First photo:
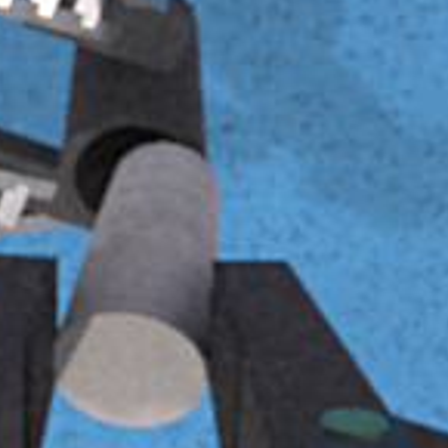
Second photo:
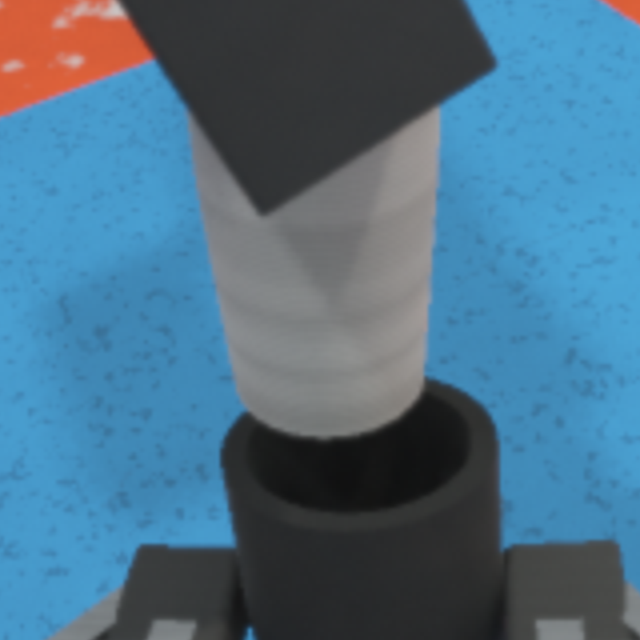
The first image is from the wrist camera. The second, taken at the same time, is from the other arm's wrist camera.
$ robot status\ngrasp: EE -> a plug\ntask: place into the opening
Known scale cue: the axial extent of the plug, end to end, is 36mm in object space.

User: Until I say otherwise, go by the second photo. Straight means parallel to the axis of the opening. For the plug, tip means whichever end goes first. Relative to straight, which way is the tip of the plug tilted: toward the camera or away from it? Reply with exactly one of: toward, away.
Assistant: away

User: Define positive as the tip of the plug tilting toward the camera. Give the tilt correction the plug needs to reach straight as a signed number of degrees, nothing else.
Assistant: 7.2

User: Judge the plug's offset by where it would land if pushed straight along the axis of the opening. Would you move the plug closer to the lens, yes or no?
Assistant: Yes

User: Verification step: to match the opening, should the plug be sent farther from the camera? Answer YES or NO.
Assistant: NO

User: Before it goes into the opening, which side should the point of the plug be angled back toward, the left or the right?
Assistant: It should be angled back toward the right.

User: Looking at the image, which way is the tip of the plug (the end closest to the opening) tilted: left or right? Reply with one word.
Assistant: left

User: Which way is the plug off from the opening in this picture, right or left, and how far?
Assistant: Left, 1.6 mm

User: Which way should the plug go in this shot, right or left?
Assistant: It should go right.
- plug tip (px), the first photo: (166, 188)
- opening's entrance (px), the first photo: (133, 177)
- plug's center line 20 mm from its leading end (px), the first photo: (147, 281)
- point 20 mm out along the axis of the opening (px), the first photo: (131, 267)
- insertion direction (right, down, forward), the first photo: [0.04, -0.58, 0.81]
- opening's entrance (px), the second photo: (358, 443)
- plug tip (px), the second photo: (329, 374)
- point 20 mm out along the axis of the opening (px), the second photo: (335, 201)
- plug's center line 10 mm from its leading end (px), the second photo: (322, 267)
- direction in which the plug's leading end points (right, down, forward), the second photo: [-0.01, 0.91, 0.42]
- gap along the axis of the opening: 3.7 mm
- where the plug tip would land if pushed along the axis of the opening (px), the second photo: (333, 414)
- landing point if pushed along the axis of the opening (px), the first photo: (166, 173)
